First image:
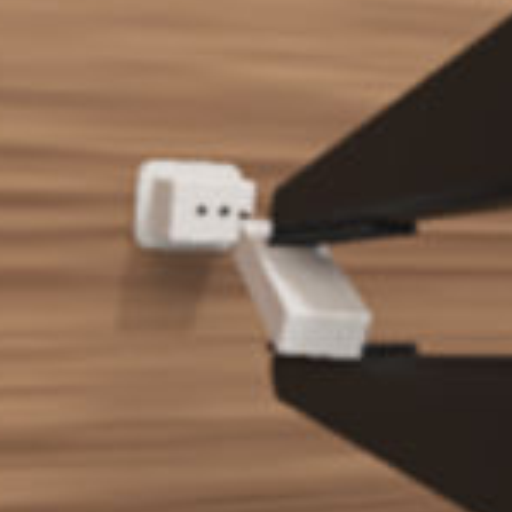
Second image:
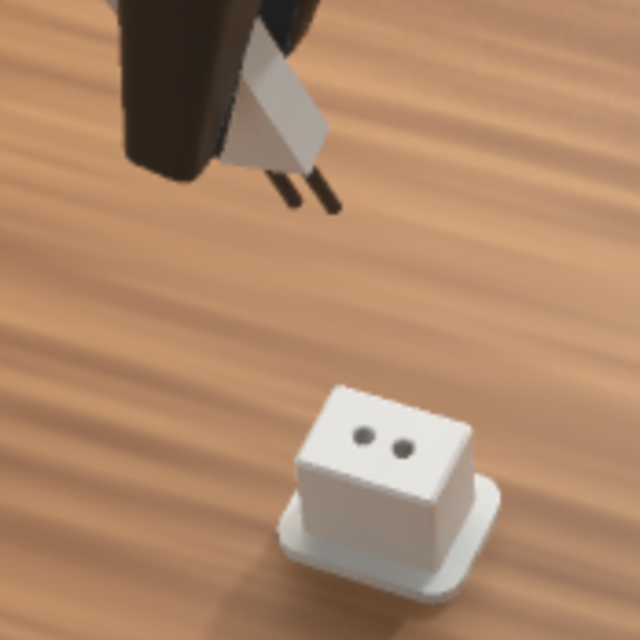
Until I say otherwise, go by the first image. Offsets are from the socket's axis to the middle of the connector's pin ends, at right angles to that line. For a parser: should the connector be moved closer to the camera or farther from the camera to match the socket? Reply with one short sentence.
It should be moved farther from the camera.

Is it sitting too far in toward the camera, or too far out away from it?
Too far in toward the camera

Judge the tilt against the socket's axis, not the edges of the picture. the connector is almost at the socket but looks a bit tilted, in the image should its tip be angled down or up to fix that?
its tip should be angled down.

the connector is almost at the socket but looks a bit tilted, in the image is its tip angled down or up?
its tip is angled up.

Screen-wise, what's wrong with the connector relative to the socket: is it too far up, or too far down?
It's too far up on the screen.

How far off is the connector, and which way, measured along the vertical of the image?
0.7 mm toward the top

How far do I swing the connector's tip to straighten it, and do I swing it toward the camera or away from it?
10.4°, toward the camera

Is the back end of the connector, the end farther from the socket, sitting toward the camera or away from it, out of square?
Toward the camera

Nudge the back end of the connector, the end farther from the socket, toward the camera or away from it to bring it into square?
Away from it
